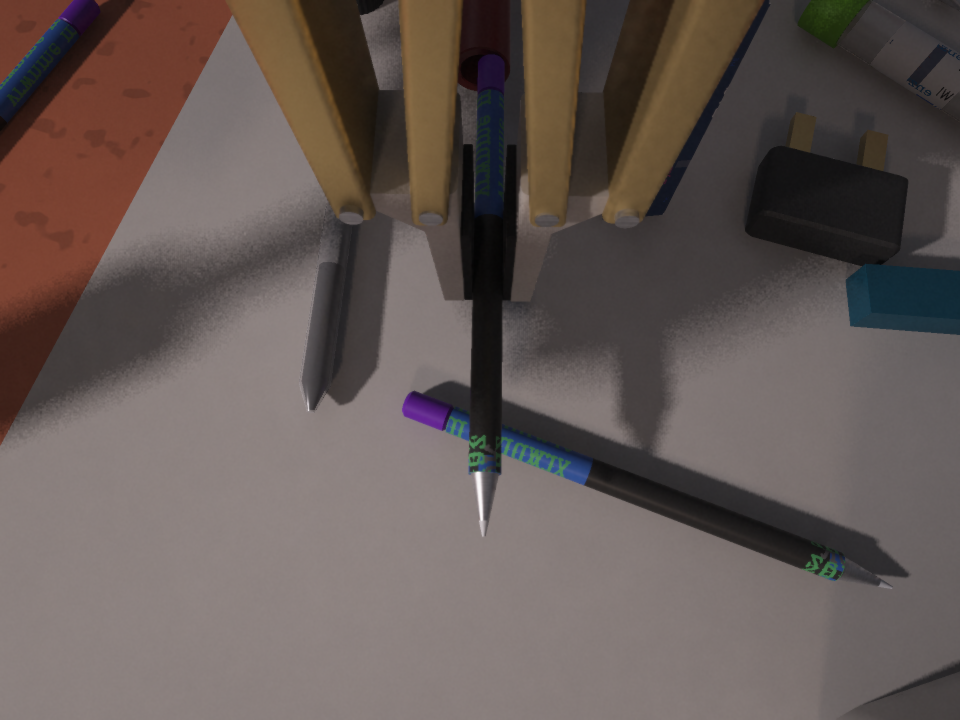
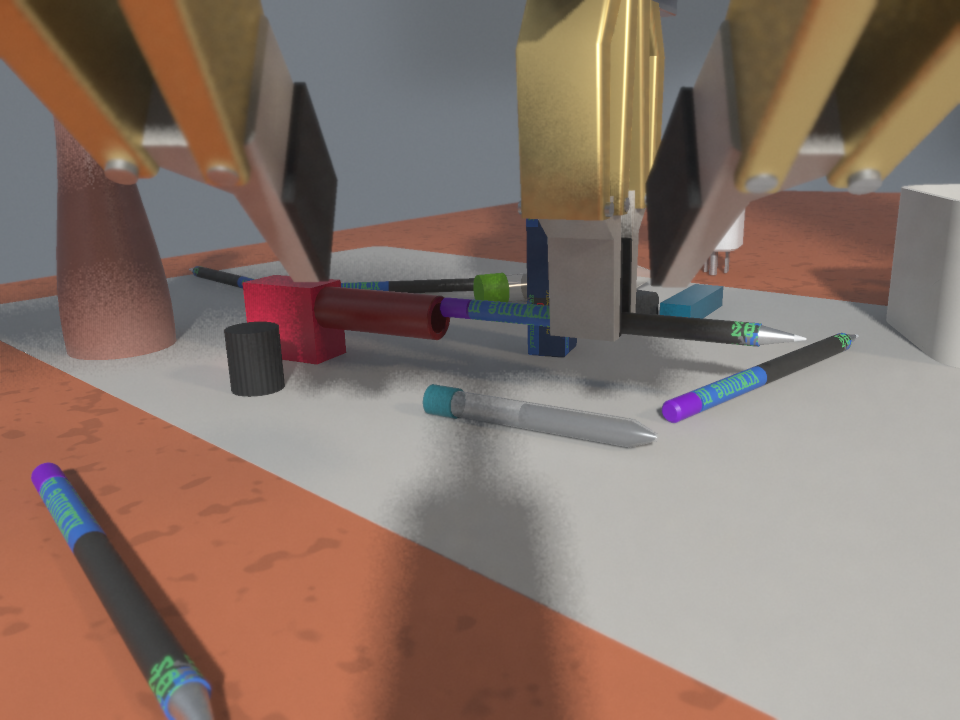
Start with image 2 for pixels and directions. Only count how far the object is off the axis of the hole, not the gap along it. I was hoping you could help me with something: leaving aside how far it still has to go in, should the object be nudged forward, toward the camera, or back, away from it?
forward
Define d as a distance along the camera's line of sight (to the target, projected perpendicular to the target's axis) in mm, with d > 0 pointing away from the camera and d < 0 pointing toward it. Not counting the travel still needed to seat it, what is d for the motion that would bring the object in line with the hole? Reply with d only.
-2
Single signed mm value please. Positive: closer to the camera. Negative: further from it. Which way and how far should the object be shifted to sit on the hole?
2
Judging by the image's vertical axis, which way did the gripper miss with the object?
Up
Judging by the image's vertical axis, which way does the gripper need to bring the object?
Down
